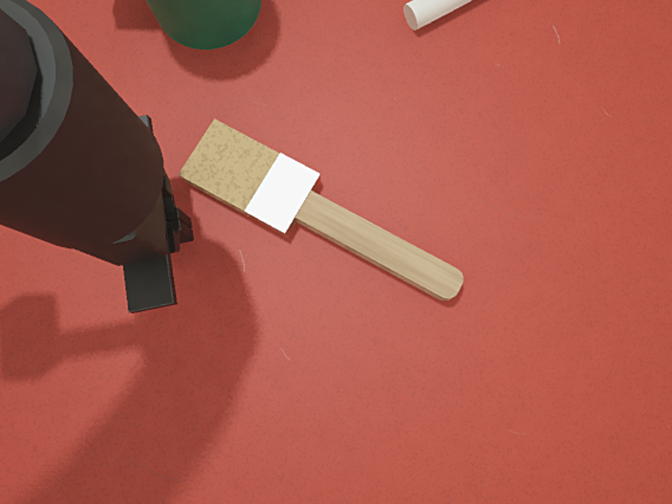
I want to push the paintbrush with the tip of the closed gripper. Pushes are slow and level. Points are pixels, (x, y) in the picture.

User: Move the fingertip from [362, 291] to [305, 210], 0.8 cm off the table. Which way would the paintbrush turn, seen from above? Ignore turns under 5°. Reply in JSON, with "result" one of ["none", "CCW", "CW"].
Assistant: {"result": "CCW"}
